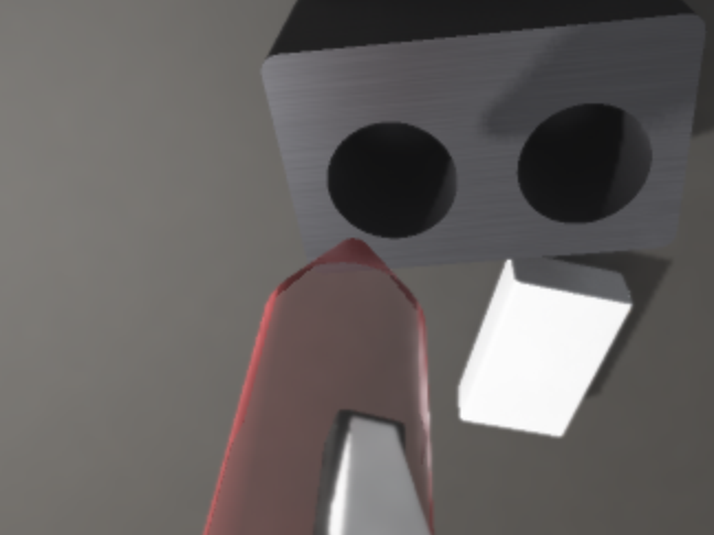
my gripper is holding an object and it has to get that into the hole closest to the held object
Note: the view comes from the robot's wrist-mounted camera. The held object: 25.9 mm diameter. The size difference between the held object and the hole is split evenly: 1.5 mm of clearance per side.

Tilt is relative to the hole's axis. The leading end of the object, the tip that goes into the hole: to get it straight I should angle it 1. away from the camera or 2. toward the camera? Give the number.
2
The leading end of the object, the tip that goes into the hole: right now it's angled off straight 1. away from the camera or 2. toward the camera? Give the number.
1
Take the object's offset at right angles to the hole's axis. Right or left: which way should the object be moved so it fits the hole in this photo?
right
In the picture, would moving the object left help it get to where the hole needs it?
No
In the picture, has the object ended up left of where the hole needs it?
Yes
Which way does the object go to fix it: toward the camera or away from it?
Away from the camera, 1.0 mm.
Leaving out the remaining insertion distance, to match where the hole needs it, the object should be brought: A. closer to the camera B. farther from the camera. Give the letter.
B
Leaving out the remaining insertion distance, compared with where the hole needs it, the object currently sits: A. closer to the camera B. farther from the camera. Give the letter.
A
